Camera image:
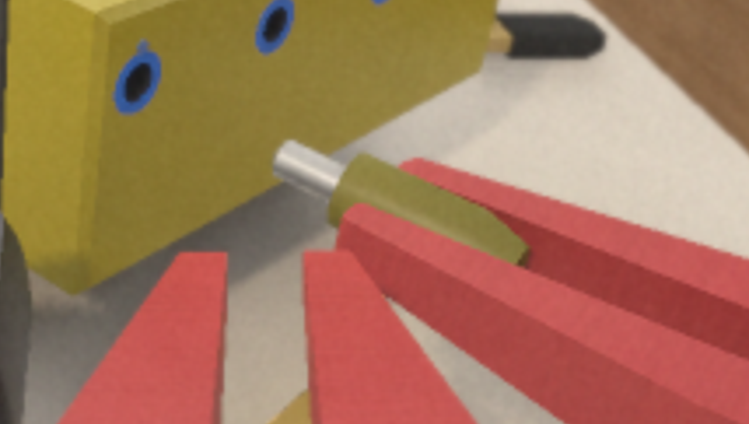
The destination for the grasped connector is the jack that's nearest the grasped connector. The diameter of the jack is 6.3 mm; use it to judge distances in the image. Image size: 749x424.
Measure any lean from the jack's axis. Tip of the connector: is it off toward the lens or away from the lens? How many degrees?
Toward the lens, 8°
